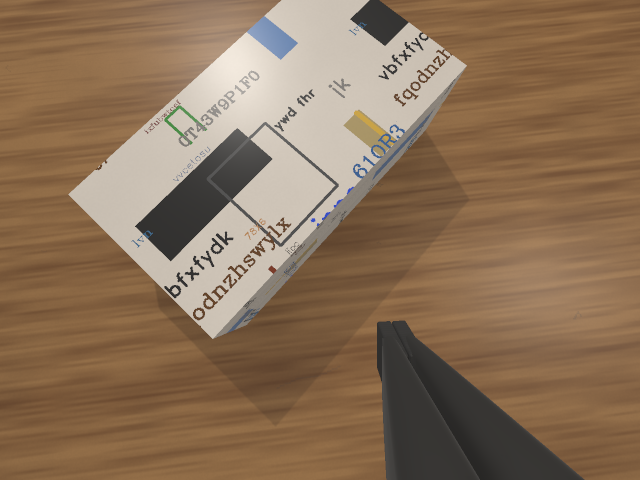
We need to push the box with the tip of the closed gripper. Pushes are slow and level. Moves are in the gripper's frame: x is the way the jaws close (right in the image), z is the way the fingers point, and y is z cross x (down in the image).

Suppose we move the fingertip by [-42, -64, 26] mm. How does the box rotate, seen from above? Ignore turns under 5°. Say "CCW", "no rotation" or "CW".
CW

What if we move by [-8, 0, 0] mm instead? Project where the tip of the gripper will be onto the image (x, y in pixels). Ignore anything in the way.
[369, 345]

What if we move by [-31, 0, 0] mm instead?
[307, 347]

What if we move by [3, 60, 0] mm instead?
[395, 473]

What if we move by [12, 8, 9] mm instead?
[413, 350]
